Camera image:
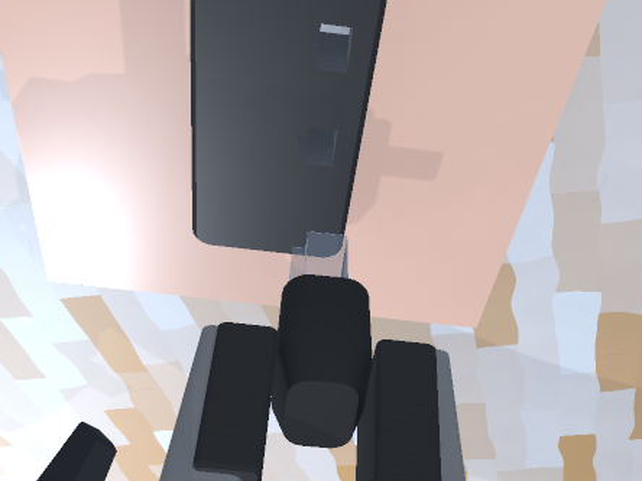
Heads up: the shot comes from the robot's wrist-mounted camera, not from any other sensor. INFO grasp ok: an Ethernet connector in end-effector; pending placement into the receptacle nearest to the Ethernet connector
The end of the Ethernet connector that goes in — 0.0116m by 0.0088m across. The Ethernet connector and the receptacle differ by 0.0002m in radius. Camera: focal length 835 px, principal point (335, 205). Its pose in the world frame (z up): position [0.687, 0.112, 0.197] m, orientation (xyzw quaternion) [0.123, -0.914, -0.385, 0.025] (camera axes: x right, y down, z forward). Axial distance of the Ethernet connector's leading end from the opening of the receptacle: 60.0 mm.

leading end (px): (323, 260)
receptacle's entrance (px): (334, 48)
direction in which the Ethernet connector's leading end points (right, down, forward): [0.00, -0.53, 0.85]
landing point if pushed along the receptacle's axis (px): (339, 54)
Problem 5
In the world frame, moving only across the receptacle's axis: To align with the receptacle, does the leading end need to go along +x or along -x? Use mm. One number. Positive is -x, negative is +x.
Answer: -2
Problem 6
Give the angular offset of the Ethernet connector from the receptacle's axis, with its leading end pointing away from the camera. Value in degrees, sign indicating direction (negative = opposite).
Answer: 13.8
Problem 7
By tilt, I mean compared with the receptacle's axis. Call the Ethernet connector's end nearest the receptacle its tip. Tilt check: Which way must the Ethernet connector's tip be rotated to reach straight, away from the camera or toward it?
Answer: The tip must be rotated 13.8° toward the camera.
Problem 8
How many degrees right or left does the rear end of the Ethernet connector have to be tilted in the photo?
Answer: 1.8° left.
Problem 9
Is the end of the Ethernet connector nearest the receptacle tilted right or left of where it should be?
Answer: left
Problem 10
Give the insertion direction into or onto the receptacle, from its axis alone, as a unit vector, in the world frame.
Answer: [0.00, 0.00, -1.00]
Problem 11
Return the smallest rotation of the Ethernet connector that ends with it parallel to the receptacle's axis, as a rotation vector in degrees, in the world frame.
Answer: [-14, -1, 0]
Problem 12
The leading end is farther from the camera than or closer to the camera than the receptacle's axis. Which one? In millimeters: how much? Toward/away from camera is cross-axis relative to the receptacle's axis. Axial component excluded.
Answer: farther, 1 mm
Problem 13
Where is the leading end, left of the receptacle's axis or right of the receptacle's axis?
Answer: right
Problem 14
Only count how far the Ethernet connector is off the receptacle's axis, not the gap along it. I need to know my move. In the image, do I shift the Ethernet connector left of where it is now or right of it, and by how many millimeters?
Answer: Left of it, 1 mm
